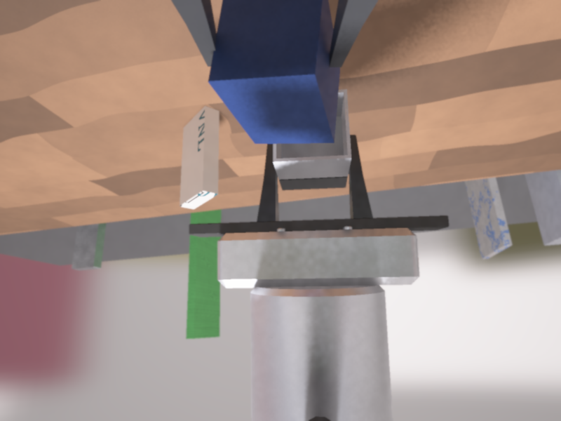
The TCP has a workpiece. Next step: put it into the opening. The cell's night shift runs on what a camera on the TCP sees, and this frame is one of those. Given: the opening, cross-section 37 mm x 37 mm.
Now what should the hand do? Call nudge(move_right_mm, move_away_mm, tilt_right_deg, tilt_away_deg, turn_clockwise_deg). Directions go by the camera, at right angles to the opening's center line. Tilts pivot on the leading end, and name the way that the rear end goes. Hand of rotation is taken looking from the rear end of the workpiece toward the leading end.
nudge(5.6, 6.7, 9, 0, -7)

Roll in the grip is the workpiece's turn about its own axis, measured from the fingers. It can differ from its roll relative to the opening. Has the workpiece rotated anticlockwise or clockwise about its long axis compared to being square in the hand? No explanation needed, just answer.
clockwise
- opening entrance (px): (310, 124)
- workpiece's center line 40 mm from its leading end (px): (272, 47)
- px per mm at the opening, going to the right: 1.9
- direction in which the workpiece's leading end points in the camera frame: [0.26, 0.26, 0.93]
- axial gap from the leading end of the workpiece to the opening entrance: 29.8 mm
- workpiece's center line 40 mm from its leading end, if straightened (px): (289, 44)
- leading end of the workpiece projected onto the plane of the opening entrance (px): (301, 137)
